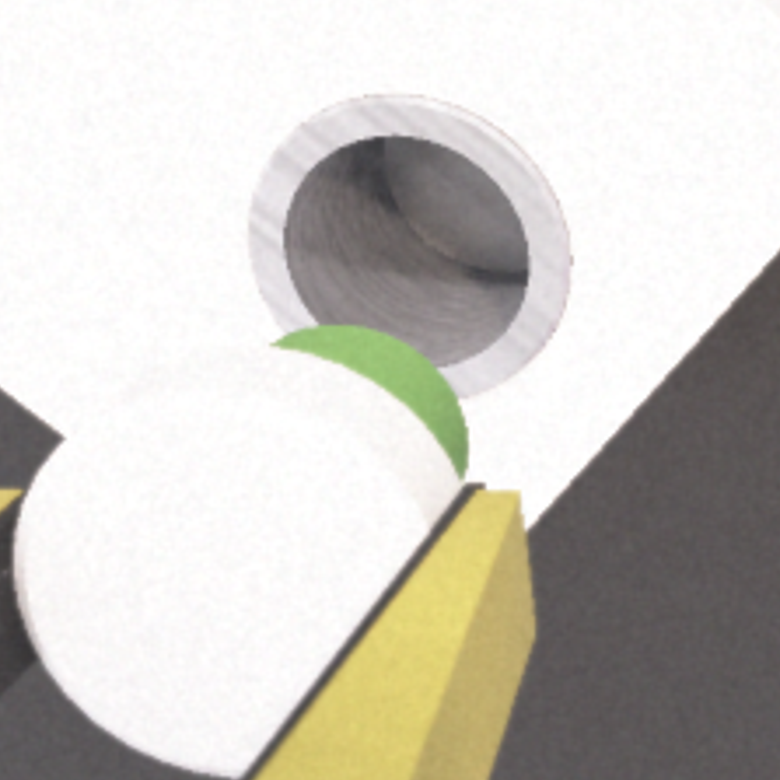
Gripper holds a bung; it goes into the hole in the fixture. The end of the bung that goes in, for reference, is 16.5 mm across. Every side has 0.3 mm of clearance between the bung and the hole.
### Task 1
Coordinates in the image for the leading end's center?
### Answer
(348, 438)
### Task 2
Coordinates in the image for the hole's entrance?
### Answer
(406, 254)
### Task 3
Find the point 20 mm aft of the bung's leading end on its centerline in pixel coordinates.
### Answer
(249, 565)
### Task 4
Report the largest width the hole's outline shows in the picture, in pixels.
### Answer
254 px
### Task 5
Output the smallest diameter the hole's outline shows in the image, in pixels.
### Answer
224 px
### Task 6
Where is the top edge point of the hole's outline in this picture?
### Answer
(392, 135)
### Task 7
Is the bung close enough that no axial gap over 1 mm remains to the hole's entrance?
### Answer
No
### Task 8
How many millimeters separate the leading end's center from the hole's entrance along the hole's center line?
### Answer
26 mm
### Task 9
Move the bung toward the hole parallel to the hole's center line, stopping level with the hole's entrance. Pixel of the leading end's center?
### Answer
(464, 307)
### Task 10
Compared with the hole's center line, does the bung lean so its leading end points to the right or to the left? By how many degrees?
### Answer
Left, 2.1 degrees
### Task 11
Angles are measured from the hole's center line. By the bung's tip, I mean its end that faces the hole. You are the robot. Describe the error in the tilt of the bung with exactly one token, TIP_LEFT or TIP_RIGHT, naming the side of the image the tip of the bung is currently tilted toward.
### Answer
TIP_LEFT
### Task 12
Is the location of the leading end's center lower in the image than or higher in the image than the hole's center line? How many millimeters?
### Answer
Lower, 4 mm
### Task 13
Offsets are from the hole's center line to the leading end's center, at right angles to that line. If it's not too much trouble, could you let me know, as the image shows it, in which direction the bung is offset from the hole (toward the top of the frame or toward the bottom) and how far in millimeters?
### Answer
Toward the bottom of the frame, 4 mm
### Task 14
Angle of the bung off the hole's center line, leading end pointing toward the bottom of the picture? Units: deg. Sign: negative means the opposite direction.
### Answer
0.0
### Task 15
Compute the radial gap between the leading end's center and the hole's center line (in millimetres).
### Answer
5 mm
